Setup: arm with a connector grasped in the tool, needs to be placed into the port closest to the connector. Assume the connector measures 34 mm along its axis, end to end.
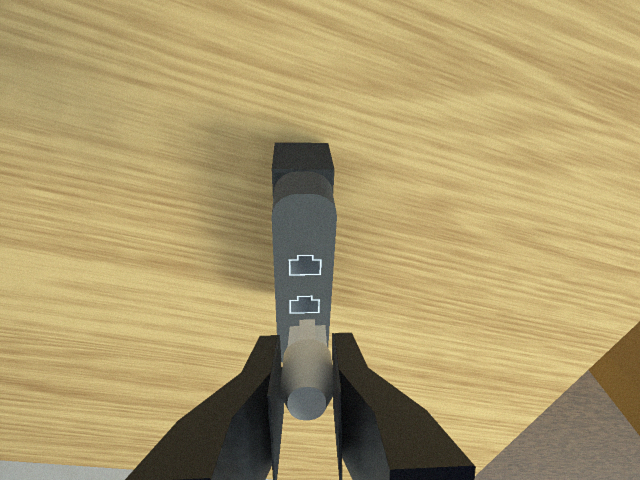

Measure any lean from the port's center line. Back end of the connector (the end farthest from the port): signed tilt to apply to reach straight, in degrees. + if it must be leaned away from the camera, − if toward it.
19°
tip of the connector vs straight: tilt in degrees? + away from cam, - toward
+19°
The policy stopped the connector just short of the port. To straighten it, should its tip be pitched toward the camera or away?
Its tip should be pitched toward the camera.
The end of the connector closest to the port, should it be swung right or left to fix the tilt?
It should be swung left.
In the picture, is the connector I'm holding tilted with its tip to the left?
No
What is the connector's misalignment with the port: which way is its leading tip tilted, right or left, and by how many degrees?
Right, 2 degrees
